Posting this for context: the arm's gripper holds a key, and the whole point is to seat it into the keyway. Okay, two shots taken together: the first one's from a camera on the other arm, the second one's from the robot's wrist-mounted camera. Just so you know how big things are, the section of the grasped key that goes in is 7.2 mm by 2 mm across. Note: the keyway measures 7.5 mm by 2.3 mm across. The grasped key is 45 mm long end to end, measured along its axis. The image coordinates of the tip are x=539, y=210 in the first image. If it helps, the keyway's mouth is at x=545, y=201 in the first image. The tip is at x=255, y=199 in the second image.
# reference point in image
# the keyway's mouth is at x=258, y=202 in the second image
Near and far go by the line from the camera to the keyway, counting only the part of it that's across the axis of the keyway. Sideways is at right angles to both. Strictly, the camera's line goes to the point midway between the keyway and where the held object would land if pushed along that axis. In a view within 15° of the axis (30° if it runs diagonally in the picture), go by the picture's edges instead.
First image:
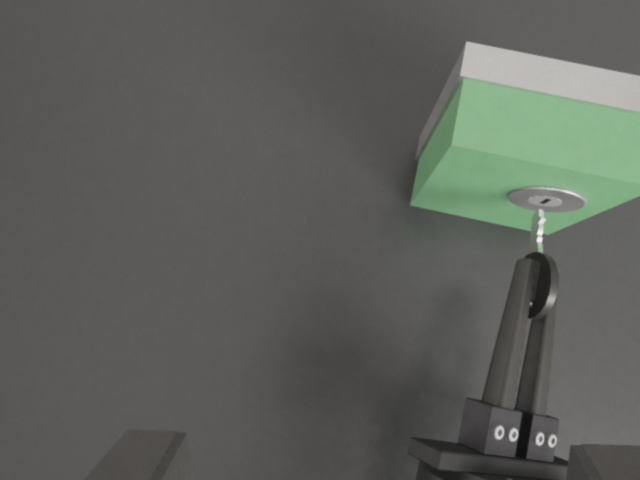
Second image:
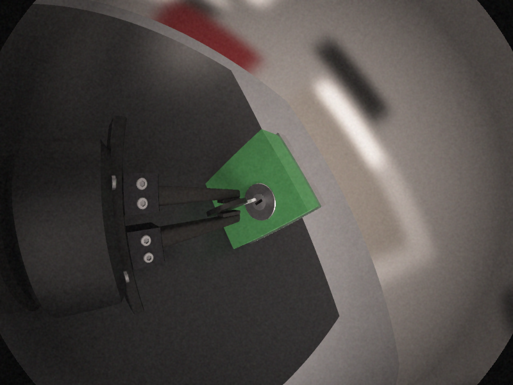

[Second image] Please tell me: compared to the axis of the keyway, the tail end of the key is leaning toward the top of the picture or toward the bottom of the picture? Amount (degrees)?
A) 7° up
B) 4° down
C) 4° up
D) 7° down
B
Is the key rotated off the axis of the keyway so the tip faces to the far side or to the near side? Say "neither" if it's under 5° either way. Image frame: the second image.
neither
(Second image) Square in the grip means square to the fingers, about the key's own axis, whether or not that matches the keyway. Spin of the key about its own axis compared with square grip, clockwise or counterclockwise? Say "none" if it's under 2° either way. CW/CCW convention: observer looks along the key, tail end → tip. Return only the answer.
Counterclockwise
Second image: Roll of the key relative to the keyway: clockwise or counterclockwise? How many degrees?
Clockwise, 9°
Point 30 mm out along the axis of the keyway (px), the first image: x=534, y=270
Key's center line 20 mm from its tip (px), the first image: x=535, y=257
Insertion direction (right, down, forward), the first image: [0.22, -0.96, 0.17]
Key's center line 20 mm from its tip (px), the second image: x=238, y=204
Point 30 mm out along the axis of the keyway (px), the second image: x=232, y=207
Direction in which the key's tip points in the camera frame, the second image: [0.56, -0.13, 0.82]
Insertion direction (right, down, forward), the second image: [0.59, -0.07, 0.80]
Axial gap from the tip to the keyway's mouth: 4.6 mm
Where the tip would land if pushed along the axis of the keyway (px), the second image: x=258, y=199
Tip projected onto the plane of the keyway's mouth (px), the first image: x=541, y=199
